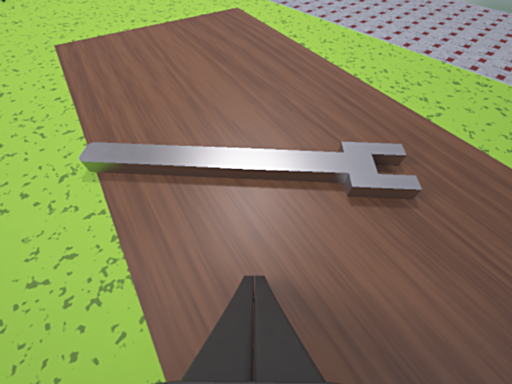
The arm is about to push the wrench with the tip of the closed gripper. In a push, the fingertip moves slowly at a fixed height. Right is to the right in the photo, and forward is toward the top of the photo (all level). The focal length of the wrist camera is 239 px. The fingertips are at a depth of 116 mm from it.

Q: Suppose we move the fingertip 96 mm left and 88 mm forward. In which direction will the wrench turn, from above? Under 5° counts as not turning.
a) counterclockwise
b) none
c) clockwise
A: c

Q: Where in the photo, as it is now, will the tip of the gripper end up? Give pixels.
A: [117, 150]
